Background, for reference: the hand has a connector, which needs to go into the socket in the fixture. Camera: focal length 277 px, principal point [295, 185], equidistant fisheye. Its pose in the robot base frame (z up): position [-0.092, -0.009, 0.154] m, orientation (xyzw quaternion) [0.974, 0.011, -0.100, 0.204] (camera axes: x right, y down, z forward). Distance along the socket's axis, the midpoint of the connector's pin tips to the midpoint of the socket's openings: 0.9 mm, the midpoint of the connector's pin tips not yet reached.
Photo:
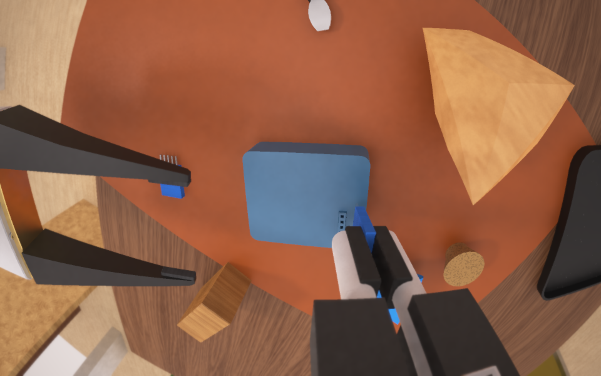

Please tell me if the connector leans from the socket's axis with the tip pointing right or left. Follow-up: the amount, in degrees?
11° left

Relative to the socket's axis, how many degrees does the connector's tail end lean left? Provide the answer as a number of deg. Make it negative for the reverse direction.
-11

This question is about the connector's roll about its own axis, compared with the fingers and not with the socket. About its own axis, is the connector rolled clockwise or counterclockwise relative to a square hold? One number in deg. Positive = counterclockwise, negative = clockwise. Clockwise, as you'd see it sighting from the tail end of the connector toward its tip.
0

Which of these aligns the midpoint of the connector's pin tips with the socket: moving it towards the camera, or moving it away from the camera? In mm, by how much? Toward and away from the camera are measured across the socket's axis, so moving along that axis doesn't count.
8.6 mm away

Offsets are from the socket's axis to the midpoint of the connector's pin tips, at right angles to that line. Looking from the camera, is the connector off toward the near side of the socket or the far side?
Near side

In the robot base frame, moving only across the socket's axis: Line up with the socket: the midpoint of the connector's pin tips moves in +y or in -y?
-y

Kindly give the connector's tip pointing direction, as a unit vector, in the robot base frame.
[-0.19, -0.01, -0.98]

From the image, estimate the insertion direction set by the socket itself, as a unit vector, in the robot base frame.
[0.00, 0.00, -1.00]

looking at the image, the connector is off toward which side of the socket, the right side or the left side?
the right side

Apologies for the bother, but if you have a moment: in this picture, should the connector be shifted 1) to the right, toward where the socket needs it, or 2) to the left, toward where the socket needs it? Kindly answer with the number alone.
2

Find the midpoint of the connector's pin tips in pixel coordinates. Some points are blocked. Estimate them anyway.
[354, 215]

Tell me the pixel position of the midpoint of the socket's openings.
[341, 227]

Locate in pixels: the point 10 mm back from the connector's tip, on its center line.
[358, 225]
